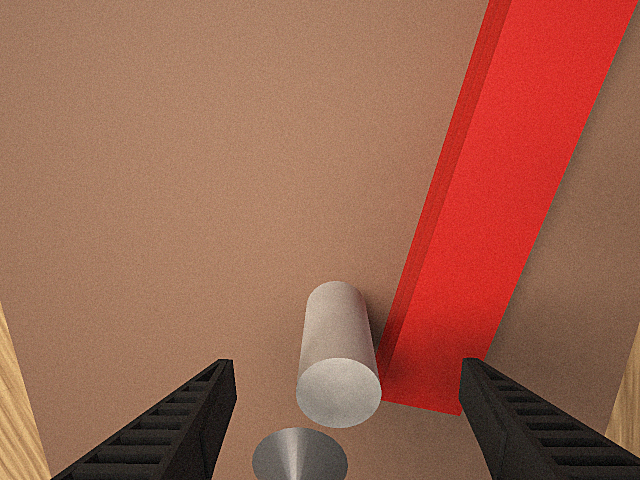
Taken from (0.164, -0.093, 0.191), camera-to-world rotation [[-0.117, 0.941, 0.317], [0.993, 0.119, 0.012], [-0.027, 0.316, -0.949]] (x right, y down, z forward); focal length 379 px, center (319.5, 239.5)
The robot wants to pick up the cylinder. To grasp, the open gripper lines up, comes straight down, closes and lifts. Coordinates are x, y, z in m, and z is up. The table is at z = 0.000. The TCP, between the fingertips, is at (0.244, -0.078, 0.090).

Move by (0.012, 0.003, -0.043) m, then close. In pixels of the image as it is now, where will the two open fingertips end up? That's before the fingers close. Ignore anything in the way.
(263, 338) and (428, 336)

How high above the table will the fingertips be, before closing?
0.047 m

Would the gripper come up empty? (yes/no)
no

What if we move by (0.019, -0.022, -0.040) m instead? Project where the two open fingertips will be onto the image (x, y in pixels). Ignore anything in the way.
(205, 348) and (369, 347)

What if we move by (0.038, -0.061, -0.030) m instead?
(105, 390) and (272, 389)

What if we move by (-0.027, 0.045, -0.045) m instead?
(373, 267) and (550, 265)
